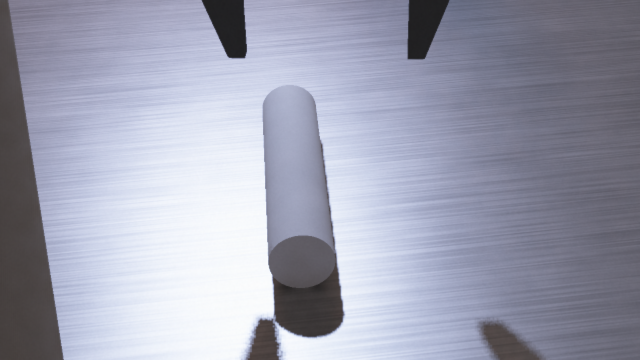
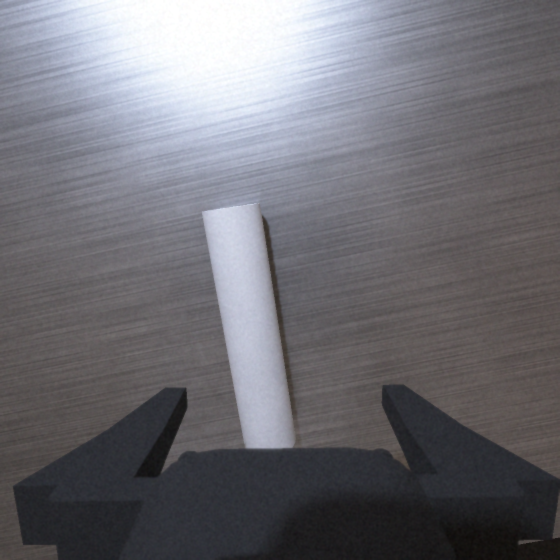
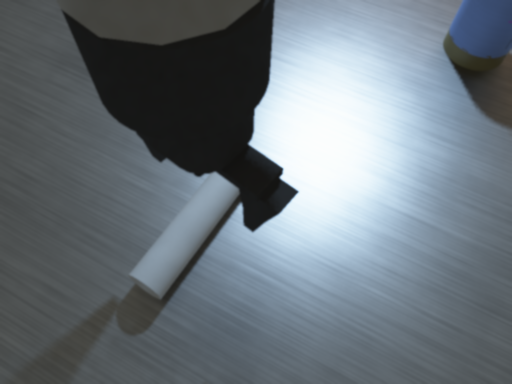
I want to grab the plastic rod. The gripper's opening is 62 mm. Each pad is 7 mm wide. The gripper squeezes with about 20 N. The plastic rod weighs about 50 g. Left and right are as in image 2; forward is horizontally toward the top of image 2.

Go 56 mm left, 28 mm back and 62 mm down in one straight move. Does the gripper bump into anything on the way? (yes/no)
yes
